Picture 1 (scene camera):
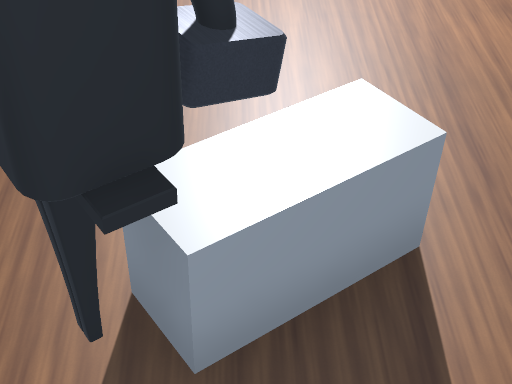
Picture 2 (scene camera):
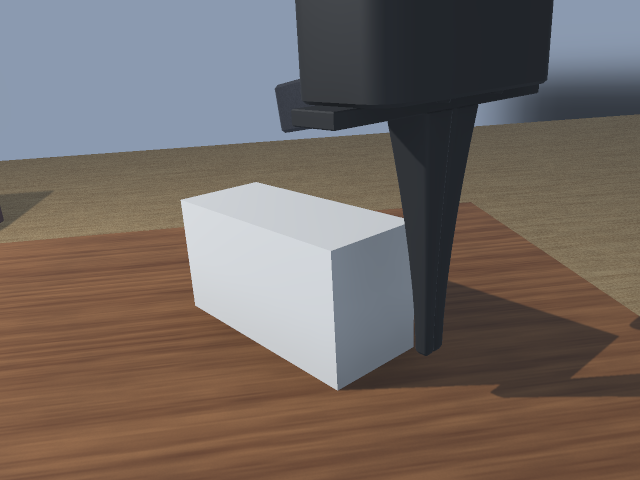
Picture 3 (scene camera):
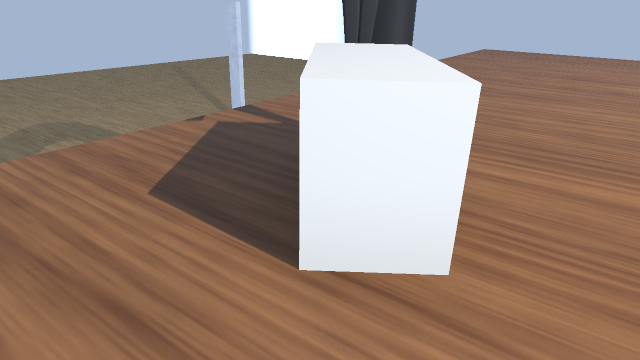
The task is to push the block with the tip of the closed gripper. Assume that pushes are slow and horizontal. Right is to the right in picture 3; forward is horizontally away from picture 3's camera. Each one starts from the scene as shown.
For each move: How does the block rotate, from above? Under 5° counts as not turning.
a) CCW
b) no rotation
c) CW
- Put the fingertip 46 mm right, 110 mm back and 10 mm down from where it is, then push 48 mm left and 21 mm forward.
a
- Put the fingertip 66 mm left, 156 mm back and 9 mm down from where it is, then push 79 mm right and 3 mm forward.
a
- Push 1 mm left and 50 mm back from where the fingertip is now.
b
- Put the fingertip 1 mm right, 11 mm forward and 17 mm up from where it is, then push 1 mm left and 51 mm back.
b
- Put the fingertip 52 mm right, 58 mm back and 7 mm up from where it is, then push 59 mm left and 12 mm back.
a
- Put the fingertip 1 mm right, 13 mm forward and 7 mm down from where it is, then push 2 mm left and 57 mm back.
b
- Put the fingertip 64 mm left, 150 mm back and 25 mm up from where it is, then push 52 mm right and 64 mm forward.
c
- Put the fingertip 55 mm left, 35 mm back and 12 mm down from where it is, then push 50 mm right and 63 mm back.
c
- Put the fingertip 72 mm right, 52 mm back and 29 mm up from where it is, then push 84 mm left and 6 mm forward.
a
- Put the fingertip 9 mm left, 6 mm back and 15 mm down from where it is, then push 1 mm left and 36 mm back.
b
